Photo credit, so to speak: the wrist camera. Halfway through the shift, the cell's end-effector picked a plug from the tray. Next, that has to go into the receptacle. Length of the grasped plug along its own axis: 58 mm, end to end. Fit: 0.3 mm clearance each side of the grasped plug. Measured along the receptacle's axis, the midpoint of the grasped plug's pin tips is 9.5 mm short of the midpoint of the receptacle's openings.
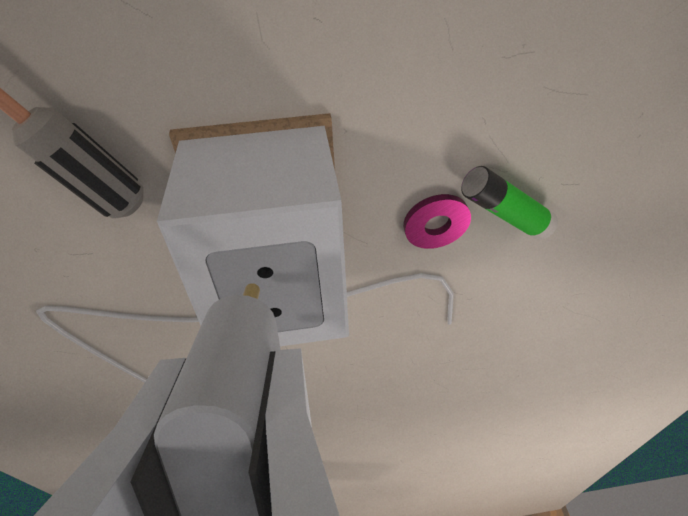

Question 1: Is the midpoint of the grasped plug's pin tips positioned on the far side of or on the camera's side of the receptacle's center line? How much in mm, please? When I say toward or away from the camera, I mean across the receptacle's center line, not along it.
0.2 mm to the camera's side

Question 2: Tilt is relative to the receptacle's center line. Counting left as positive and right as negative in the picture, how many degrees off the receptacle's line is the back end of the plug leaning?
7.2°

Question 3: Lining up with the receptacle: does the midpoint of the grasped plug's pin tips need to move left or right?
Right

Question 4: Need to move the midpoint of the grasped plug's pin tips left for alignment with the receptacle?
No

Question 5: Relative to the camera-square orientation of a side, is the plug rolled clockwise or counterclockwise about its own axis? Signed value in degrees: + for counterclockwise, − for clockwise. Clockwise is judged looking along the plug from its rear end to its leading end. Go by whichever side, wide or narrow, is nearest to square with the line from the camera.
20.4

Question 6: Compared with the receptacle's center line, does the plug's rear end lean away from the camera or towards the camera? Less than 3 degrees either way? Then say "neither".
Towards

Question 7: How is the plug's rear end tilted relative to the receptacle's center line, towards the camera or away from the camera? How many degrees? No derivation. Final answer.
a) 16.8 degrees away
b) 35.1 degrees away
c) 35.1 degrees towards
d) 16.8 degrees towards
d
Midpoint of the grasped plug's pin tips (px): (257,316)
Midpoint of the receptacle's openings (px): (270,293)
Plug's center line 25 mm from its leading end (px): (244,370)
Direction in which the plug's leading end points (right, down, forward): [-0.04, -0.43, 0.90]
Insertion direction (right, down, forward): [-0.14, -0.67, 0.73]
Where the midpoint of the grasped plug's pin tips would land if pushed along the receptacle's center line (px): (257,293)
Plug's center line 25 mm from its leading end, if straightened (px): (257,389)
